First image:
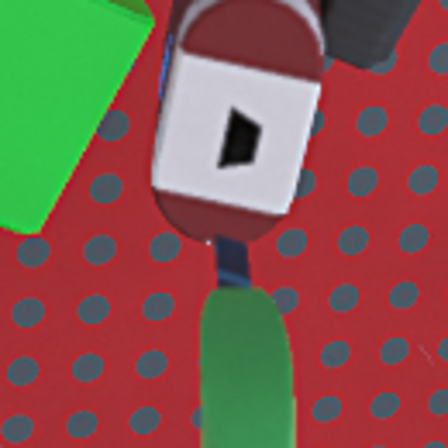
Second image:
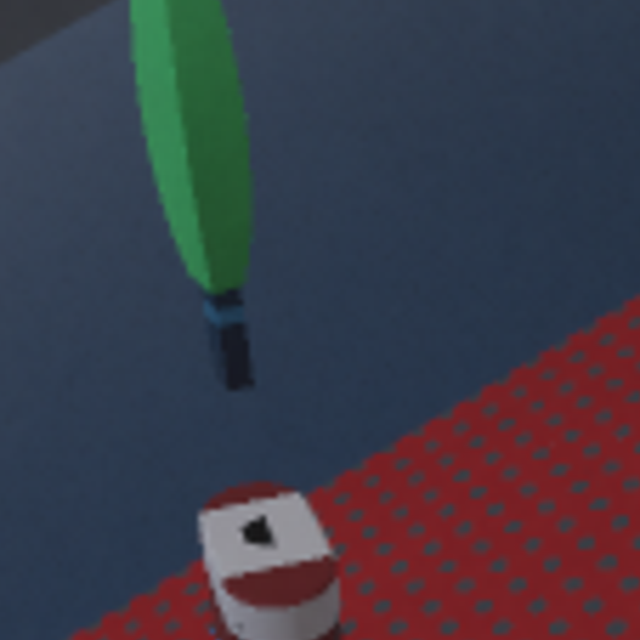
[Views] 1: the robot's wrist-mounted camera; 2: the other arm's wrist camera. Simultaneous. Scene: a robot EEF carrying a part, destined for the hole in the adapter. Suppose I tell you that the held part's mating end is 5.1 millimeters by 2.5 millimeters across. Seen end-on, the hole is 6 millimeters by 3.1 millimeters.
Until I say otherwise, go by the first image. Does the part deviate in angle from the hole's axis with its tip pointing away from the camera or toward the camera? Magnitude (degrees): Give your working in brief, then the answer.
If it were straight, the part would be seen about 22° from end-on
It's seen about 22° from end-on
Its rear end leans 22 - 22 = 0°
So: 0°
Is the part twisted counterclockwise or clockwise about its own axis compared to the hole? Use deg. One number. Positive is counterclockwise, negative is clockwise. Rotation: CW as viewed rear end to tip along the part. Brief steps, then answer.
Across its tip, its midline runs from [215, 261] to [247, 260]
Matched to the hole, that would run from [216, 258] to [246, 264]
So it's rolled about 14° counterclockwise
So: 14
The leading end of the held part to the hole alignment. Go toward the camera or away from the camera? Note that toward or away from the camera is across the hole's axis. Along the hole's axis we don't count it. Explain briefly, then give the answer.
The first image: tip at [231, 261], hole at [241, 141]
The second image: tip at [232, 381], hole at [257, 532]
Let g be the gap along the axis, d the offset away from the first image's camera, and s the offset to the right in the first image
s ≈ -0.7 mm
In the first image it looks 9.6 mm out along the axis: 0.33 g + 0.94 d = 9.6
In the second image it looks 16.1 mm out along the axis: 0.8 g + 0.55 d - 0.23 s = 16.1
Solving: g = 17.0 mm, d = 4.2 mm
So: toward
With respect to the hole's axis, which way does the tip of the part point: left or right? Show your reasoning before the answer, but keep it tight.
Tip at [231, 261]
30 mm back along its center line: [247, 423]
If it were straight, that would be at [229, 420]
The difference has a component of 17.9 px right
At about 14.27 px/mm, that's 17.9 / 14.27 = 1.3 mm
Its rear end leans asin(1.3 / 30) = 2° that way, so its tip points left
So: left
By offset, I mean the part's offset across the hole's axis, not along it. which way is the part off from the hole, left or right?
left
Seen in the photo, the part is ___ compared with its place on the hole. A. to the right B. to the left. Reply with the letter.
B
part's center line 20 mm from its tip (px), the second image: [206, 206]
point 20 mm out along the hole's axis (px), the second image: [241, 374]
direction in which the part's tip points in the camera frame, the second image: [0.12, 0.81, 0.58]
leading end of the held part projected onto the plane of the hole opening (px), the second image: [245, 510]
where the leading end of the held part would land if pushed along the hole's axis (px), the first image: [232, 189]
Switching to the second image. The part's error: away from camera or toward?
Away from the camera.
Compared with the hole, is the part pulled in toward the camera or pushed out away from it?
Pushed out
